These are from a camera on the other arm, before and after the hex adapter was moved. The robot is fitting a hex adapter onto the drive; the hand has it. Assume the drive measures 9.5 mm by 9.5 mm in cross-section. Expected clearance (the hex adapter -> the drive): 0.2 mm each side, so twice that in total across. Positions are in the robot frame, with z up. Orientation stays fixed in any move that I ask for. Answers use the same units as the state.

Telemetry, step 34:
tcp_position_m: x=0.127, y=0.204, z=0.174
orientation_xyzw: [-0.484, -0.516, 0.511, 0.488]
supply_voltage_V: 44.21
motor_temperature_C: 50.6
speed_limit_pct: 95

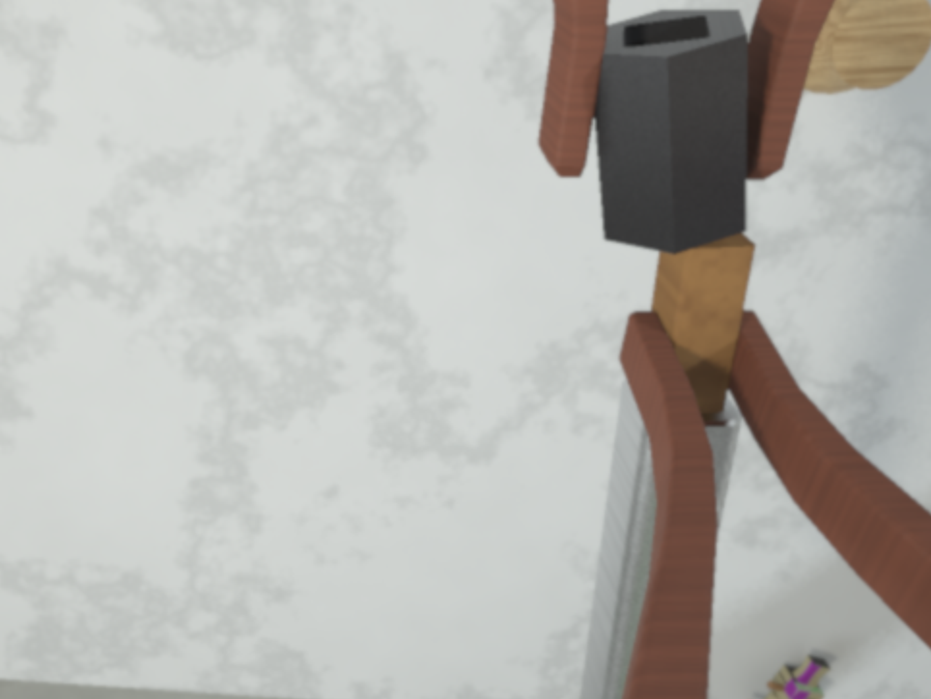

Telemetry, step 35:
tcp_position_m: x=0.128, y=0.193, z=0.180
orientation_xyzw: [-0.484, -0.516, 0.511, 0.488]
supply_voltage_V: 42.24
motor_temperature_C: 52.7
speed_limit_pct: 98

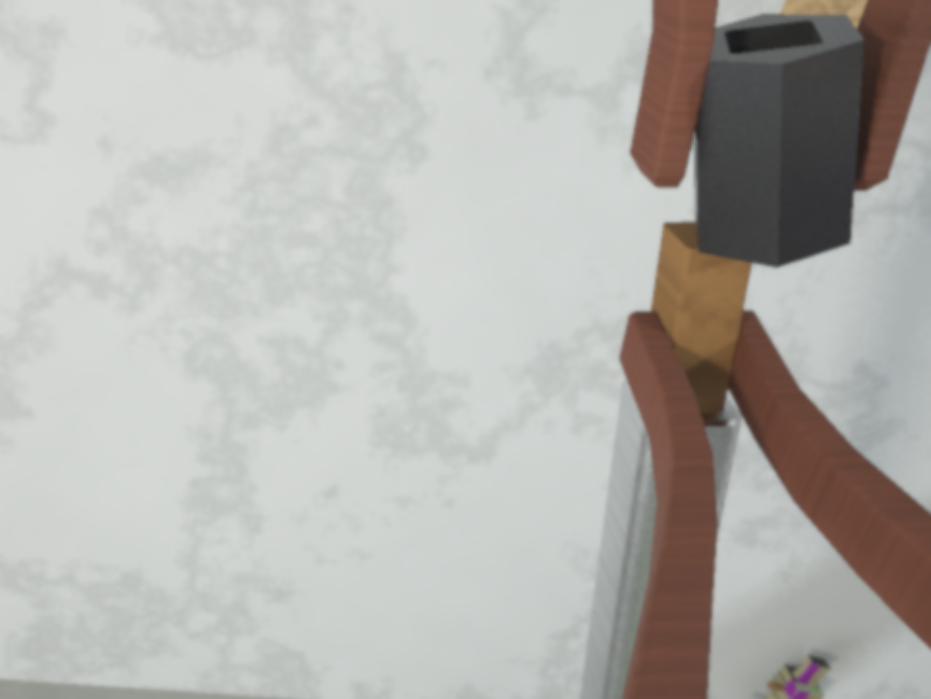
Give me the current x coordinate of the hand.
0.128 m

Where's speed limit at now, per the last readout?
98%

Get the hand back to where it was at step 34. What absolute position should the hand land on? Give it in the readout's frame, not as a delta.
x=0.127, y=0.204, z=0.174
